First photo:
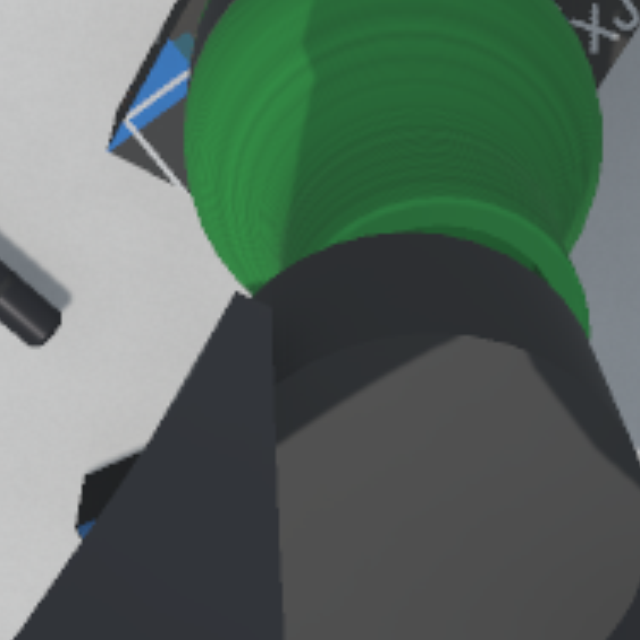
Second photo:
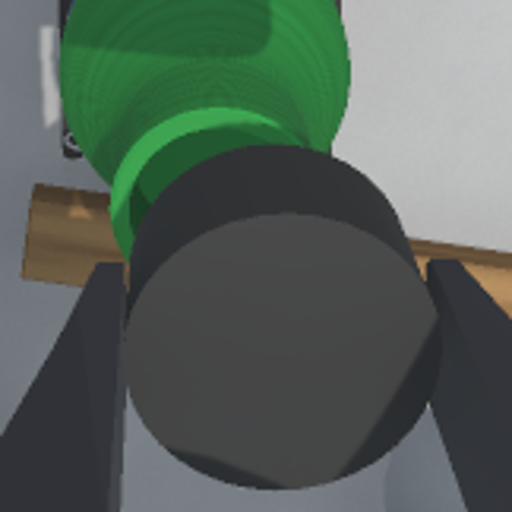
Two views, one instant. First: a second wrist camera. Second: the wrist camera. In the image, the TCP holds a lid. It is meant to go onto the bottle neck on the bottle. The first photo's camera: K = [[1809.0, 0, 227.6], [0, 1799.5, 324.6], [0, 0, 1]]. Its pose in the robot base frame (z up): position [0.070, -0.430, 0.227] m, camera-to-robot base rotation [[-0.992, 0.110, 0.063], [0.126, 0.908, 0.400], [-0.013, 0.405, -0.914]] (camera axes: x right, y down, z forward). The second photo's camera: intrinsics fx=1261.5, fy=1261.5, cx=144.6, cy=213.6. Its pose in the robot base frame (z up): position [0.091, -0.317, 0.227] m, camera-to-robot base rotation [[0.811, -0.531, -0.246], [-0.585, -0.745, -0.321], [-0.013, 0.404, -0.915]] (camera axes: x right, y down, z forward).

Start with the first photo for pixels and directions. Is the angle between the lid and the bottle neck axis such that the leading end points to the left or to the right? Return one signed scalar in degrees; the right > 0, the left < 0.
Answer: 0
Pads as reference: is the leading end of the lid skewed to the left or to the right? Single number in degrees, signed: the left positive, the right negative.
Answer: 0
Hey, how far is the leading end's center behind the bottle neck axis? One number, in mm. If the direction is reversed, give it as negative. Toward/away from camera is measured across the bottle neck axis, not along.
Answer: -2.7
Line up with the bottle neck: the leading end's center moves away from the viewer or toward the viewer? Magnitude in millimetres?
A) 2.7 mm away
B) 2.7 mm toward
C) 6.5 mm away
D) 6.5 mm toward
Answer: A
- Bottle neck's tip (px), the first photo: (436, 343)
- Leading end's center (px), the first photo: (400, 416)
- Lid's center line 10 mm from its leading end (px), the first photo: (412, 484)
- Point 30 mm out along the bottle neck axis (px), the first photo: (479, 531)
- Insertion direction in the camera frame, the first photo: [0.01, -0.40, 0.91]
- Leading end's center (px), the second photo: (268, 273)
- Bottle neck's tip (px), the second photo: (217, 211)
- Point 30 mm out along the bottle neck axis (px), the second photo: (230, 340)
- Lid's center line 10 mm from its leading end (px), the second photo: (275, 320)
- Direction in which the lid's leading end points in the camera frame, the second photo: [0.02, -0.40, 0.91]
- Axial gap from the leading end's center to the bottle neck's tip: 16.8 mm
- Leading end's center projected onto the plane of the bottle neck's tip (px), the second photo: (257, 208)
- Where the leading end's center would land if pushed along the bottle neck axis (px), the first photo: (385, 322)
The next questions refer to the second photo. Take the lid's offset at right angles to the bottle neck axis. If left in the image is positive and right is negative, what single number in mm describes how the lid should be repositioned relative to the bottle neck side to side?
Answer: +4.6 mm
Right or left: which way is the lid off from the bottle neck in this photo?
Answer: It's off to the right.
